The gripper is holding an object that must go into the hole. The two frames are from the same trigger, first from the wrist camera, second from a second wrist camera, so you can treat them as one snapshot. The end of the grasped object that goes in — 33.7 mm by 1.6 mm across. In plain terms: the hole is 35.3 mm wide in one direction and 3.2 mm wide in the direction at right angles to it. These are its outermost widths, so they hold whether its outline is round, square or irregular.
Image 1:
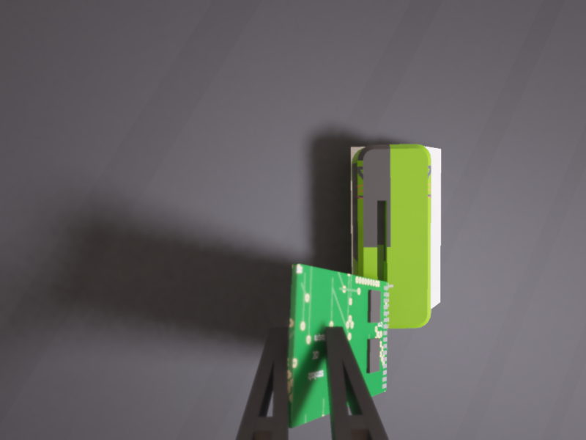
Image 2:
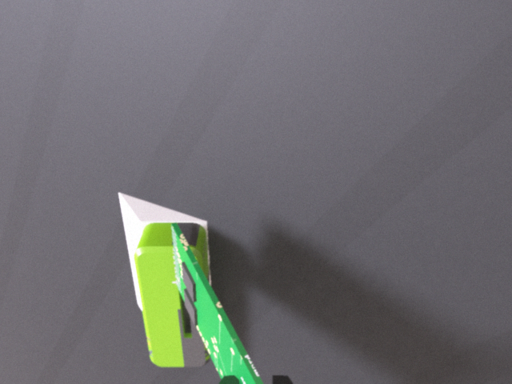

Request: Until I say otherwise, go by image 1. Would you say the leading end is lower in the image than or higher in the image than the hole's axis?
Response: lower
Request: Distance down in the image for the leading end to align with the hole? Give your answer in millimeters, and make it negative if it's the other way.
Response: -25
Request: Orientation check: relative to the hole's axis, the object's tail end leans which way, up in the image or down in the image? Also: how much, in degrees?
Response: up, 13.7 degrees
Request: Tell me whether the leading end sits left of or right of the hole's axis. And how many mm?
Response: 0 mm
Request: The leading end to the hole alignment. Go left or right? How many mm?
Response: 0 mm
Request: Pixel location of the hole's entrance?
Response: (382, 255)
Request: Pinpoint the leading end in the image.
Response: (384, 335)
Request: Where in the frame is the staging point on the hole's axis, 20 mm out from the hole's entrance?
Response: (395, 265)
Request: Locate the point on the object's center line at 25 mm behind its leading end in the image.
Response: (356, 337)
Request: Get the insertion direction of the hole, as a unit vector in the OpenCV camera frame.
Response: [0.00, -0.08, 1.00]
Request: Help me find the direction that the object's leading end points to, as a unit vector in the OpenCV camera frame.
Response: [0.47, 0.17, 0.86]
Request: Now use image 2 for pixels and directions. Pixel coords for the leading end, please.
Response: (176, 256)
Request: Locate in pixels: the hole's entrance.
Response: (184, 303)
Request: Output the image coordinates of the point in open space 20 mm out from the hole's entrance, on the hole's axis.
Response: (175, 347)
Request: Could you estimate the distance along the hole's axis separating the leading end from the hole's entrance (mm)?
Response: 5 mm
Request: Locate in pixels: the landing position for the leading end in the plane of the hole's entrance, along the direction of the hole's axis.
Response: (178, 248)
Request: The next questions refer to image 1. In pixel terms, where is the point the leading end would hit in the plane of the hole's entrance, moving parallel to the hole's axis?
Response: (382, 331)
